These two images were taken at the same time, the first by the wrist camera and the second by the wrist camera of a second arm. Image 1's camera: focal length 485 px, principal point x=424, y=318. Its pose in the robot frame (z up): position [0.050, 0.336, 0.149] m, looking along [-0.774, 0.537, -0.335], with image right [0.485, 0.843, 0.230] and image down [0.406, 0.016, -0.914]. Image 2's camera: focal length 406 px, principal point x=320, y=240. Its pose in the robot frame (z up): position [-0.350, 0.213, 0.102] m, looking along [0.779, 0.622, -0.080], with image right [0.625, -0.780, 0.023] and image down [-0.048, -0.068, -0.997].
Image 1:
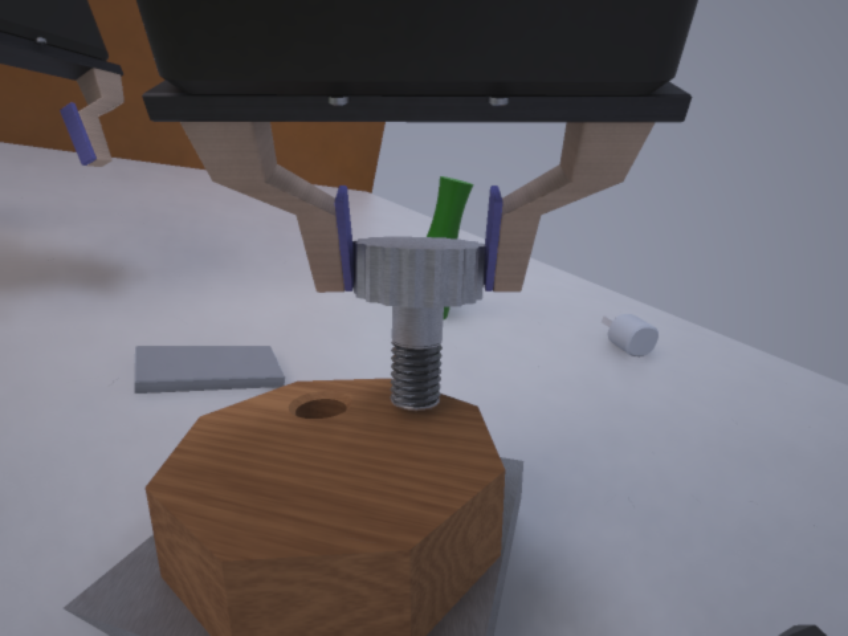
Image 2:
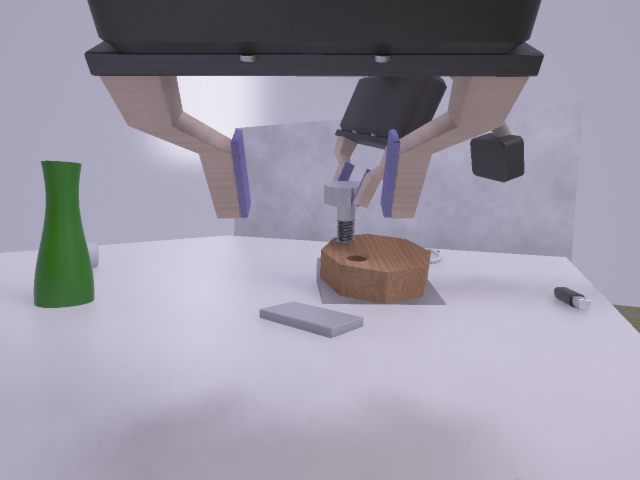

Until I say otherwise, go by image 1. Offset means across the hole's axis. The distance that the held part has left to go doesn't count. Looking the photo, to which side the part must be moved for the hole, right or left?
Left
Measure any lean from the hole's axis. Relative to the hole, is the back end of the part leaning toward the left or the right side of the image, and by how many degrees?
Toward the right side, 2 degrees
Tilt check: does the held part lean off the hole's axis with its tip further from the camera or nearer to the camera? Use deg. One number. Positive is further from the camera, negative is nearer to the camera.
-1
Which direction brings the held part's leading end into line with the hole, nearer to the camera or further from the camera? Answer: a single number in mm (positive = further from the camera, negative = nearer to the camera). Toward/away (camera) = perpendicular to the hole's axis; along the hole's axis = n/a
7.6
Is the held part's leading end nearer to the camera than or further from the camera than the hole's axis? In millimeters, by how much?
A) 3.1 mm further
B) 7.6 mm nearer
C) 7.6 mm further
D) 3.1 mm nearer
B
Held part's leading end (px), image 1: x=415, y=401
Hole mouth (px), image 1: x=320, y=404
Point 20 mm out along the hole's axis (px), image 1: x=317, y=346
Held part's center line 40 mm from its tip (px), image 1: x=418, y=276
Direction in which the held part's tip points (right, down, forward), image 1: [-0.03, 0.97, 0.25]
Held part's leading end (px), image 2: x=345, y=241
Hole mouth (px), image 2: x=356, y=256
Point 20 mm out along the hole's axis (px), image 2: x=358, y=233
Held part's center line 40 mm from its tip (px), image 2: x=346, y=196
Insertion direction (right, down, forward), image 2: [-0.04, 0.95, 0.32]
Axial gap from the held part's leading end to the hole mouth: 2.9 mm
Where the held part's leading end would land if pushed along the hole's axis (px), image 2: x=345, y=244
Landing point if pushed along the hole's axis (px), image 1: x=415, y=409
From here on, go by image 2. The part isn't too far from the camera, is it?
Yes, it is.
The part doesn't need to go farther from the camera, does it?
No, it doesn't.
